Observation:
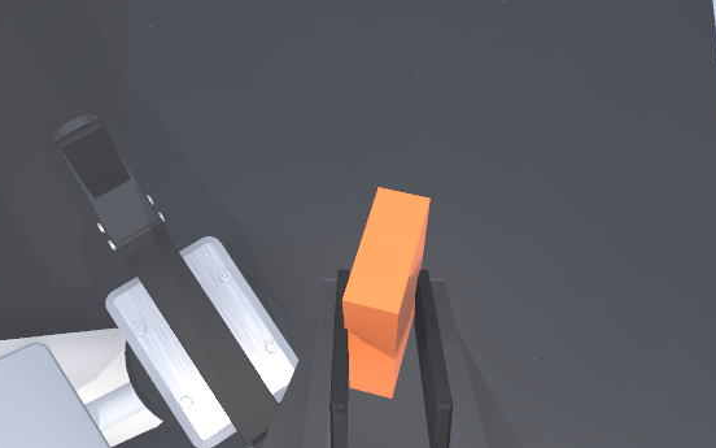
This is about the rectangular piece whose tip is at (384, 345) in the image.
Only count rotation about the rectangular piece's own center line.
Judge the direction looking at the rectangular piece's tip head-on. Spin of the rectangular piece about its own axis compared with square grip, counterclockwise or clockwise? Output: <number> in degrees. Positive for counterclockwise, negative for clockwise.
15.5
